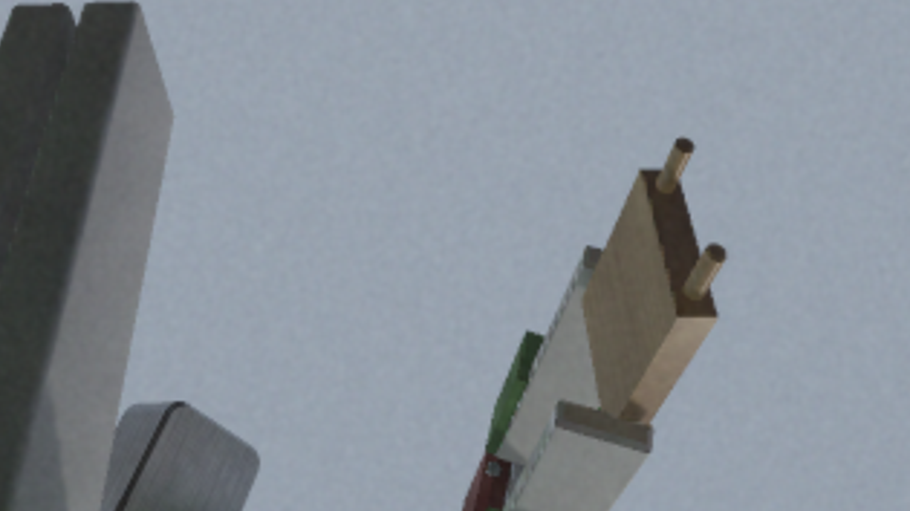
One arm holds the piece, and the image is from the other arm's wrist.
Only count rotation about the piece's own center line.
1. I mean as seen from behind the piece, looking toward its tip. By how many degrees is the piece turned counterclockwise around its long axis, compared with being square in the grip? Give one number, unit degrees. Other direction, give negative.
-18
